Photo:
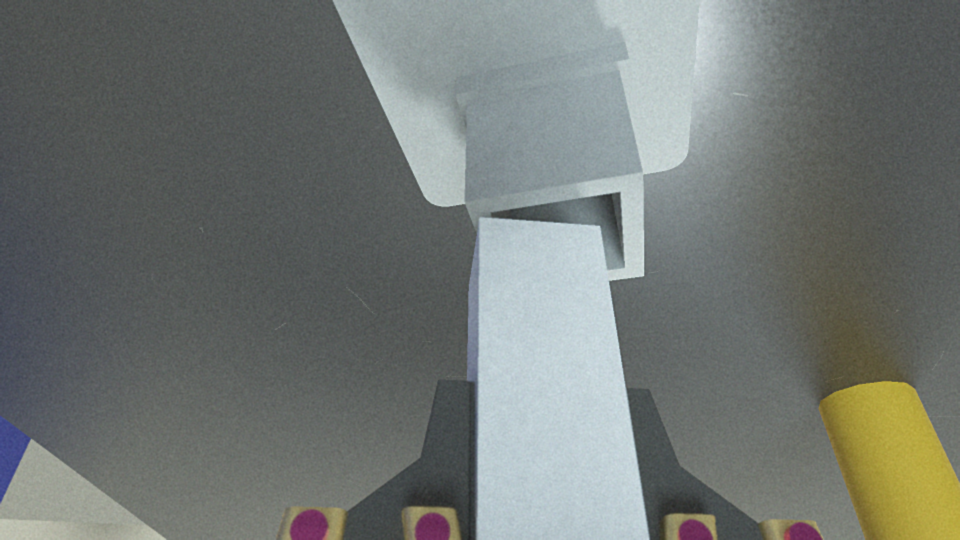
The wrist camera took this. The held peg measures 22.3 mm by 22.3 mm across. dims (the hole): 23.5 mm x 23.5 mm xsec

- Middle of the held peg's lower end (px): (529, 258)
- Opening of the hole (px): (561, 242)
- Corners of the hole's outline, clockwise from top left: (489, 212), (620, 191), (625, 268), (514, 283)
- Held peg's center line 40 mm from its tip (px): (541, 460)
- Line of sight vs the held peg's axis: 52.9°
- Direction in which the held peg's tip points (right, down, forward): [0.01, -0.81, 0.58]
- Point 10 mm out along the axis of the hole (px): (566, 284)
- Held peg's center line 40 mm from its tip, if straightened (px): (541, 460)

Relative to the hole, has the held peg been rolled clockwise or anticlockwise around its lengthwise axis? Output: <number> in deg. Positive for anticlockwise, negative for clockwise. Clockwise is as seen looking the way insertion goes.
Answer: -19.6

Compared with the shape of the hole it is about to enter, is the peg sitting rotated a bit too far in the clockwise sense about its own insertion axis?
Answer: Yes

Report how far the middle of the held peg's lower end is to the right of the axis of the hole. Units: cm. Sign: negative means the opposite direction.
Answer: -0.7

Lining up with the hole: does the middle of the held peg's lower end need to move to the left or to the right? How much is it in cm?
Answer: Right, 0.7 cm

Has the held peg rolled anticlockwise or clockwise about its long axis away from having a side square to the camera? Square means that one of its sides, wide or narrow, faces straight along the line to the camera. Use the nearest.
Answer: Clockwise

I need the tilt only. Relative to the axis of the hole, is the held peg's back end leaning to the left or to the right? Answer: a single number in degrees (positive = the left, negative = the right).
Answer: 0.0

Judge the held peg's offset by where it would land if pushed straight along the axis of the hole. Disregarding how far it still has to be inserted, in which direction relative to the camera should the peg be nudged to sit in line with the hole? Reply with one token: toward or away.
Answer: toward

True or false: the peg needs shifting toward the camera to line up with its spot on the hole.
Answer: True
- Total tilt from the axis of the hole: 0.3°
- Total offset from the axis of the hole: 0.7 cm
